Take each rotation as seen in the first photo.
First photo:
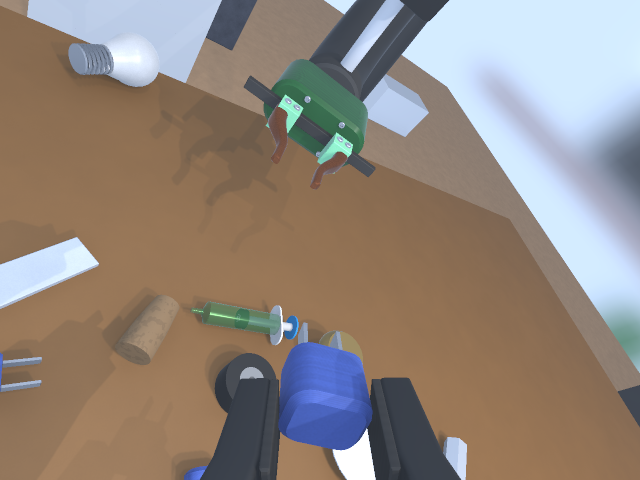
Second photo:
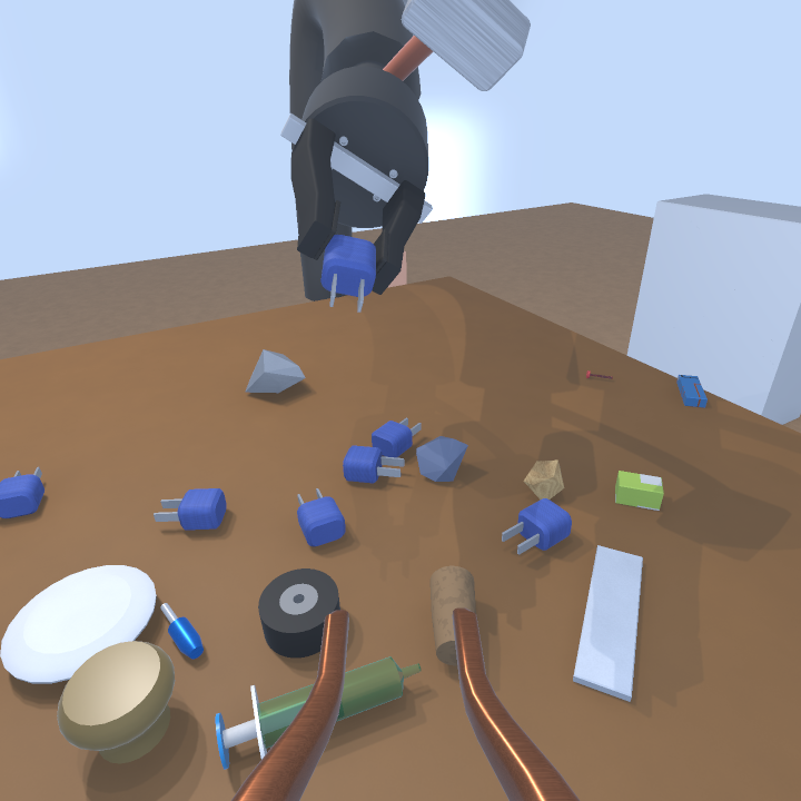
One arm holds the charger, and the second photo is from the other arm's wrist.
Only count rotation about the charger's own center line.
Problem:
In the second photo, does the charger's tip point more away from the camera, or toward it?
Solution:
toward

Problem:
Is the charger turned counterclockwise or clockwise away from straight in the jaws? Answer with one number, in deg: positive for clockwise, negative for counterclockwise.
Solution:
19
